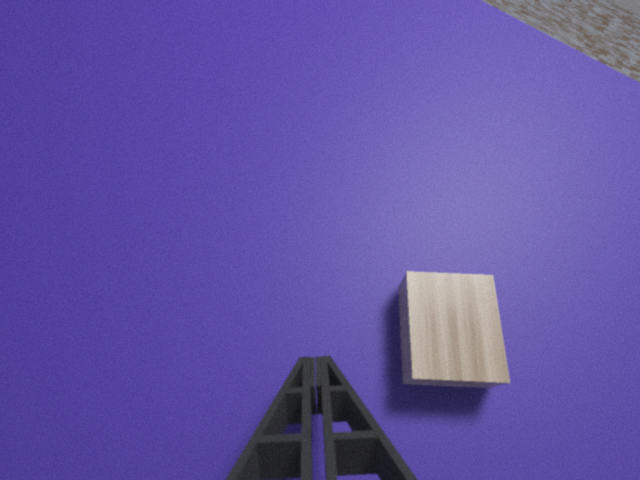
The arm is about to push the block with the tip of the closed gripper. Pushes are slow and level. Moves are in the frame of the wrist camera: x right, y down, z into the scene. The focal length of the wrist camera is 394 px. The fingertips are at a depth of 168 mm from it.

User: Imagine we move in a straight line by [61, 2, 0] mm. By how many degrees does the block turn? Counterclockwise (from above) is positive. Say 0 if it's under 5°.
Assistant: 39
